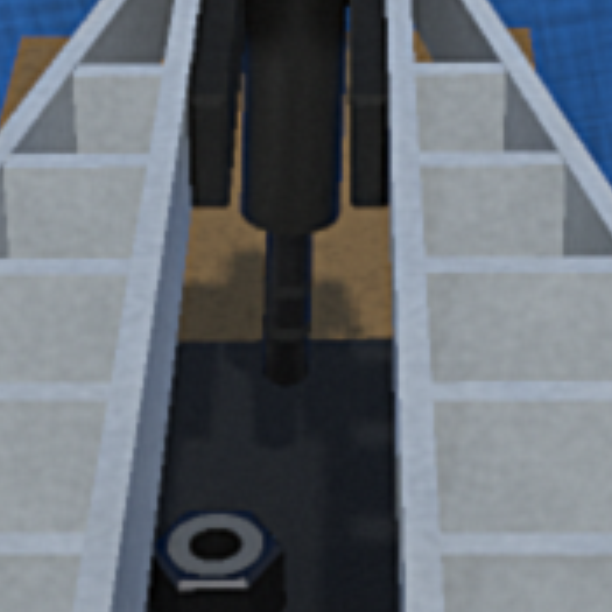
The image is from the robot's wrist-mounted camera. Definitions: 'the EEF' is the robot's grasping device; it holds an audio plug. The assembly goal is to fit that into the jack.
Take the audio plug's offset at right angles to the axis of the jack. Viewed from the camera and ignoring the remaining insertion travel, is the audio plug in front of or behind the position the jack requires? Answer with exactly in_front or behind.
behind
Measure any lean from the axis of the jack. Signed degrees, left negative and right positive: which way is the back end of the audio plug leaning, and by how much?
+4°
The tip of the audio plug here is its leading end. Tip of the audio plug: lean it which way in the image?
Right
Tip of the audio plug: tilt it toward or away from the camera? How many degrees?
Away, 3°
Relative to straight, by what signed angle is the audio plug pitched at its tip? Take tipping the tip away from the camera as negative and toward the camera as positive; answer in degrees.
+3°
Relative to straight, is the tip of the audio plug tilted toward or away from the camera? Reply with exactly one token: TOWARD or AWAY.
TOWARD
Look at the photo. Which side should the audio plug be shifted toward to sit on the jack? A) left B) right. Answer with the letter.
A
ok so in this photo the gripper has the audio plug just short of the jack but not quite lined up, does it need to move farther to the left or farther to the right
farther to the left
